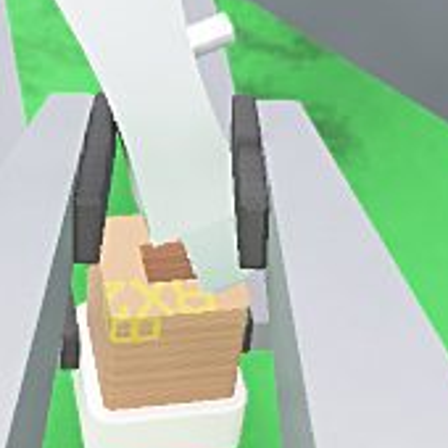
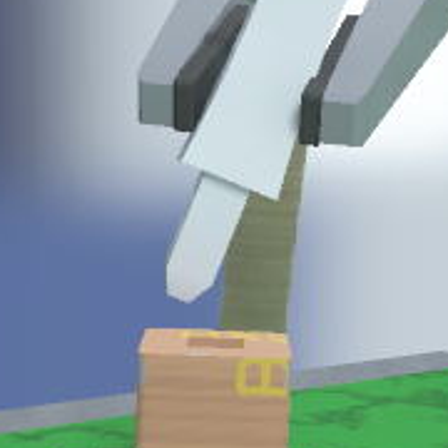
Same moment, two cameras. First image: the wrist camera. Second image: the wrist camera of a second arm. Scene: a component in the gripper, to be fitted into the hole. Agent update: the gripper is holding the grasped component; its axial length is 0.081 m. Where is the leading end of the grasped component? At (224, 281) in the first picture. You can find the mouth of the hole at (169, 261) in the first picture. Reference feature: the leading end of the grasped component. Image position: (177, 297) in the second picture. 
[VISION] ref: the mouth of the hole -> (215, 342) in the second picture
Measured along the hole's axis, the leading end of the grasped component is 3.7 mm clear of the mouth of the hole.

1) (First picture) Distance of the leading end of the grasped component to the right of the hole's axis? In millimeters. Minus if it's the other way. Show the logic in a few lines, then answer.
Tip at (224, 281), hole at (169, 261)
Gap along the axis ≈ 3.7 mm
Pushed straight in, it lands at (220, 305)
Its miss has a component of 56.8 px right
Scale that way ≈ 8.82 px/mm
Offset = 56.8 / 8.82 = 6.4 mm
=> 6.4
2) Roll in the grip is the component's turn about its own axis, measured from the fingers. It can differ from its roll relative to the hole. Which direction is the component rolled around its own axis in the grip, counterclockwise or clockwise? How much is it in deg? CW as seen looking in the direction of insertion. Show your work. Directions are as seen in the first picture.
Across its tip, its midline runs from (213, 285) to (234, 276)
Square in the fingers, that would run from (213, 282) to (235, 279)
So it's rolled about 19° counterclockwise
=> 19 degrees counterclockwise
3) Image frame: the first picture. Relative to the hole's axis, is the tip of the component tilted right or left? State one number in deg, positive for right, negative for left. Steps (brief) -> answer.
Tip at (224, 281)
30 mm back along its center line: (156, 96)
If it were straight, that would be at (256, 65)
The difference has a component of 95.1 px left
At about 10.23 px/mm, that's 95.1 / 10.23 = 9.3 mm
Its tail end leans asin(9.3 / 30) = 18° that way, so its tip points right
=> 18
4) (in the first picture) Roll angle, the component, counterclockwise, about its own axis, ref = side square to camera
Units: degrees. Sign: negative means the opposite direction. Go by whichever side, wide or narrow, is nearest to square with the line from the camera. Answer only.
3
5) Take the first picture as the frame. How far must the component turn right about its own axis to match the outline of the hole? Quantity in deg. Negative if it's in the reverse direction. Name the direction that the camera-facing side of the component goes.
-6
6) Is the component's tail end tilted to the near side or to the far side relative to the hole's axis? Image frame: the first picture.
near side
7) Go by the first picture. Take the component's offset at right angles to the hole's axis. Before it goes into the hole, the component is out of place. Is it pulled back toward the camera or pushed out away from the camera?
Pulled back
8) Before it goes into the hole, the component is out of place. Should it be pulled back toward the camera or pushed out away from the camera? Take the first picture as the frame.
Pushed out
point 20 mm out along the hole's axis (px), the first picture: (184, 128)
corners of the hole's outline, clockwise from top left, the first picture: (138, 244), (189, 240), (200, 278), (147, 283)
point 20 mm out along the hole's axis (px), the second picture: (223, 155)
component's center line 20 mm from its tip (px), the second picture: (245, 131)
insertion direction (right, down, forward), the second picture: [-0.04, 0.98, 0.18]
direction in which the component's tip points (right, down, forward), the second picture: [-0.38, 0.92, 0.11]
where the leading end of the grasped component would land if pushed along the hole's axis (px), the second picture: (176, 329)
